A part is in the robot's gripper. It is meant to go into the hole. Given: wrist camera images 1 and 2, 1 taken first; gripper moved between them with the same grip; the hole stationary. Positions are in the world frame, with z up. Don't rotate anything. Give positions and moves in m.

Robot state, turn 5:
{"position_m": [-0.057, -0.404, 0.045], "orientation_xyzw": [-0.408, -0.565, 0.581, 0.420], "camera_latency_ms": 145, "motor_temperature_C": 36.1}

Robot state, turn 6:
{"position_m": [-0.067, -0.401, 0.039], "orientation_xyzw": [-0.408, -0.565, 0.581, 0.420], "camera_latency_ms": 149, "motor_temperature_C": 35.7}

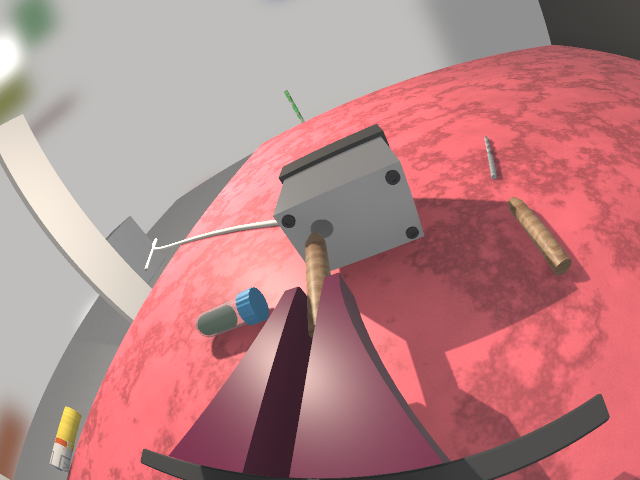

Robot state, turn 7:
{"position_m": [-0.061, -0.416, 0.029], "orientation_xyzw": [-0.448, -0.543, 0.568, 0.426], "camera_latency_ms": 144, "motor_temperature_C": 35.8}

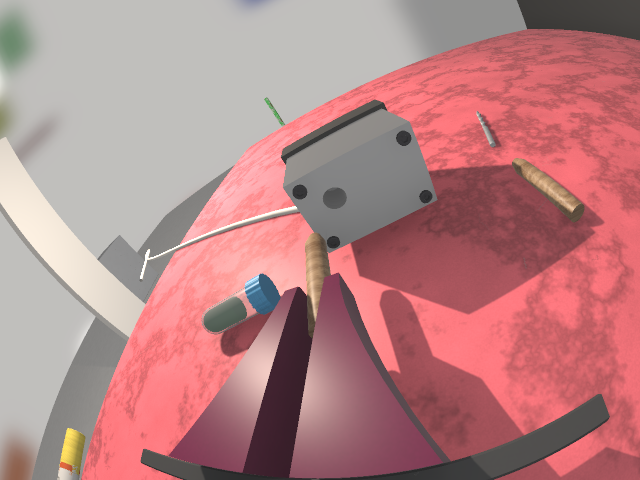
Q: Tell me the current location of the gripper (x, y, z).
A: [-0.061, -0.416, 0.029]
